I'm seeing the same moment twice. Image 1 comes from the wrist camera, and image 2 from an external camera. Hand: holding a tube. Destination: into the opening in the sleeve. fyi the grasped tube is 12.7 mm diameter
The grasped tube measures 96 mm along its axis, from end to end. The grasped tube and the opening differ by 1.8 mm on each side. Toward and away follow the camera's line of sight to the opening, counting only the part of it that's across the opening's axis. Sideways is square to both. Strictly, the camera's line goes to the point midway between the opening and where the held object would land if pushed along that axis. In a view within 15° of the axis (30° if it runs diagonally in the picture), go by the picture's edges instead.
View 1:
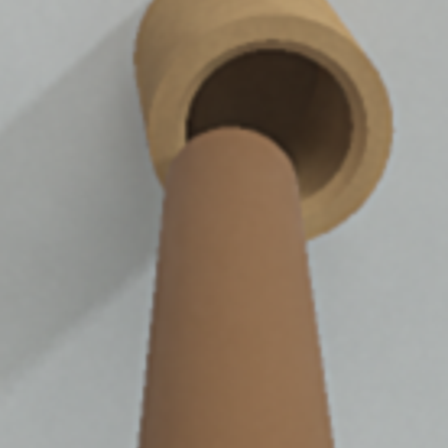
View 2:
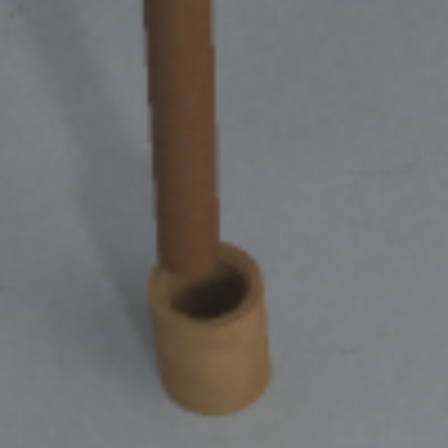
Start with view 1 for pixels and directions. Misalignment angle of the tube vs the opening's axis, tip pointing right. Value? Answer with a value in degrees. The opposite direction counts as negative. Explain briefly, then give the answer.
Tip at (230, 192)
50 mm back along its center line: (234, 428)
If it were straight, that would be at (309, 440)
The difference has a component of 65.6 px left
At about 14.99 px/mm, that's 65.6 / 14.99 = 4.4 mm
Its tail end leans asin(4.4 / 50) = 5° that way, so its tip points right
Answer: 5
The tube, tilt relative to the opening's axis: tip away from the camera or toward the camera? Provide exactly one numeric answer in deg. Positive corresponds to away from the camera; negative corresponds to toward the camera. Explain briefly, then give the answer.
Tip at (230, 192)
50 mm back along its center line: (234, 428)
If it were straight, that would be at (309, 440)
The difference has a component of 33.2 px toward the camera
At about 13.68 px/mm, that's 33.2 / 13.68 = 2.4 mm
Its tail end leans asin(2.4 / 50) = 3° that way, so its tip points away from the camera
Answer: 3
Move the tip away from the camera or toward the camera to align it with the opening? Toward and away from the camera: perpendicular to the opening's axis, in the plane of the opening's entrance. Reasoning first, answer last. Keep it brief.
View 1: tip at (230, 192), opening at (270, 133)
View 2: tip at (188, 255), opening at (205, 285)
Let g be the gap along the axis, d the offset away from view 1's camera, and s the offset to the right in view 1
s ≈ -5.5 mm
In view 1 it looks 3.8 mm out along the axis: 0.32 g + 0.95 d + 0.05 s = 3.8
In view 2 it looks 6.4 mm out along the axis: 0.65 g + 0.09 d - 0.76 s = 6.4
Solving: g = 3.0 mm, d = 3.3 mm
Answer: toward
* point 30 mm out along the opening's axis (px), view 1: (318, 245)
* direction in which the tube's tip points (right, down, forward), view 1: [0.13, -0.23, 0.96]
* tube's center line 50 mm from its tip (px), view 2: (180, 63)
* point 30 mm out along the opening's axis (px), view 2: (192, 184)
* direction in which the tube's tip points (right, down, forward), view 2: [-0.02, 0.64, 0.77]
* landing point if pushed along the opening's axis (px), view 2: (190, 264)
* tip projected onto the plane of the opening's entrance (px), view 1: (227, 181)
